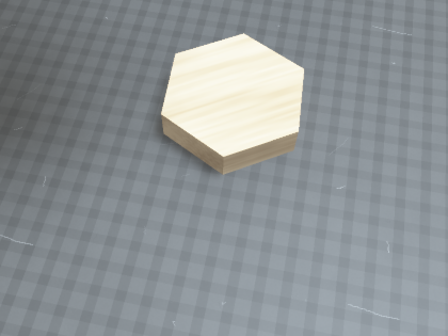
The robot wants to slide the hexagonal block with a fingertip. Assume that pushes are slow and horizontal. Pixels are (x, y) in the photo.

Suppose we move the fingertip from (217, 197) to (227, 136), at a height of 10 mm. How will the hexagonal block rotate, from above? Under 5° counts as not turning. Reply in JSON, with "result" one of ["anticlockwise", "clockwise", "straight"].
{"result": "straight"}
